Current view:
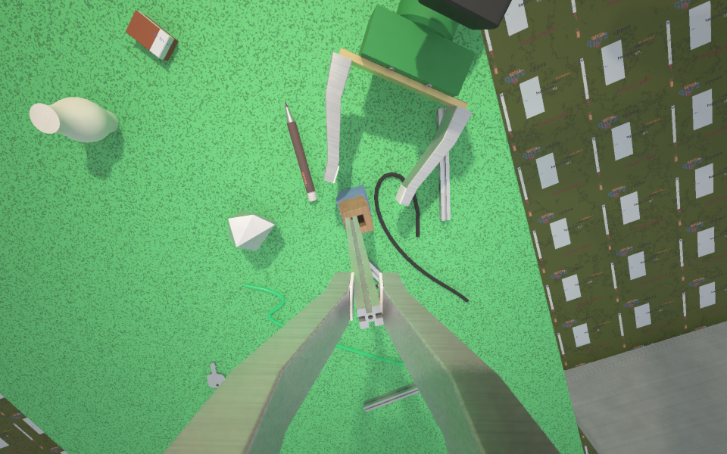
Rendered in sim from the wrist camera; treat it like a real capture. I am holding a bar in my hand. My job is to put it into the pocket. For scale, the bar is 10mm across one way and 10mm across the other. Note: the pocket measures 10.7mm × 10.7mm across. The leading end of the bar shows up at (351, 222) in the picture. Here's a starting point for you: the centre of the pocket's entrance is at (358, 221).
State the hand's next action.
Swing the bar's rear end 2 degrees to the near side, pivoting on its tip. Twist it 6 degrees counterclockwise, as seen from its rear end. Shift the bar 5.6 mm right and 5.1 mm to the far side. Then push it straight in.
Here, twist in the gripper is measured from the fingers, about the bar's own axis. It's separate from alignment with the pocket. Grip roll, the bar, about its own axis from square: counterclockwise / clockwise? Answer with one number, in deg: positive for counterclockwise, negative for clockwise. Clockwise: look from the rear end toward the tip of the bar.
+10
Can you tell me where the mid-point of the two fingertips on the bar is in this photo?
(366, 288)
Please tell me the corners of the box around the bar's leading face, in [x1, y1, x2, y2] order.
[344, 215, 358, 229]
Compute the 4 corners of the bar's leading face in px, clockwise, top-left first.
(344, 217), (356, 215), (358, 226), (346, 229)
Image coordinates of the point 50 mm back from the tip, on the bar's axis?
(356, 247)
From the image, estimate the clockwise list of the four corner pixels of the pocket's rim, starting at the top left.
(351, 218), (362, 214), (366, 225), (354, 229)
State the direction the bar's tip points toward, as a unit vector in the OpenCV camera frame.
[-0.10, -0.34, 0.94]
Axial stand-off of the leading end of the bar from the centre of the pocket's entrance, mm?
Can't tell exactly at this size: roughly 0 to 22 mm. A closer look would help.
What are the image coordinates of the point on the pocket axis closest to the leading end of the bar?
(360, 225)
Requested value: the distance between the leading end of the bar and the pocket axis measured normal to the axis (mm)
7.6 mm
